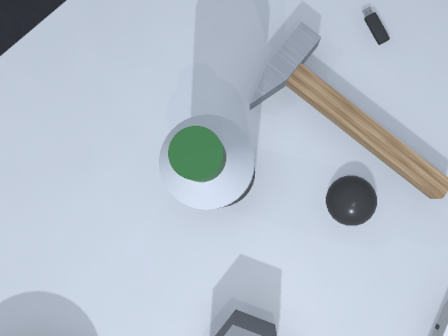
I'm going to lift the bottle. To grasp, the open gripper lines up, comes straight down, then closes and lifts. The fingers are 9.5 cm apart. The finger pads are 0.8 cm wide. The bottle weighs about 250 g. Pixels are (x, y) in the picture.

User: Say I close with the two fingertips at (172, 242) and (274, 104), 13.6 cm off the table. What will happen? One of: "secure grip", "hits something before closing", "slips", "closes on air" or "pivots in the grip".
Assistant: slips
